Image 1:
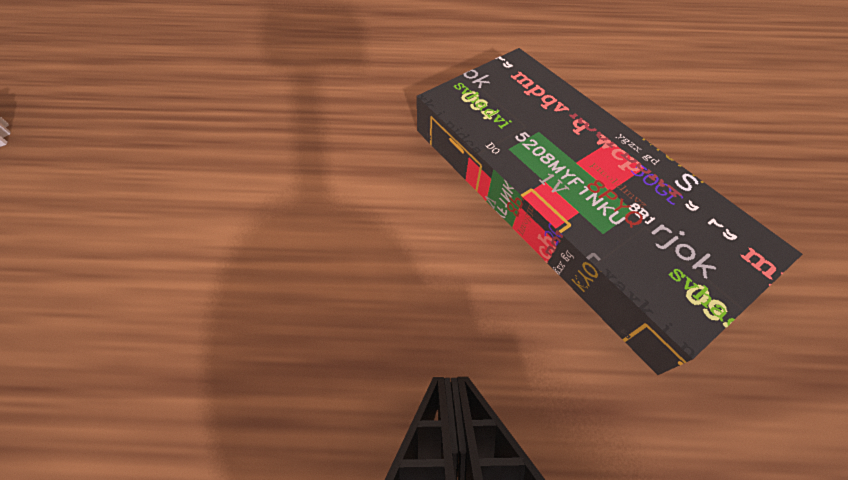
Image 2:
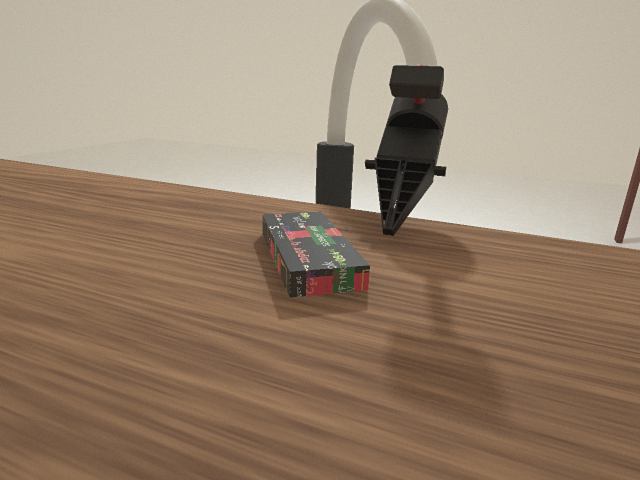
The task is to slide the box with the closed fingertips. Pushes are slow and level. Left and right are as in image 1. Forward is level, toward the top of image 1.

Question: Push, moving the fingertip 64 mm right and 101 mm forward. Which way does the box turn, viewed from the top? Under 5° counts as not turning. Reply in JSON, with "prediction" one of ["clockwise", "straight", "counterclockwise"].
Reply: {"prediction": "straight"}
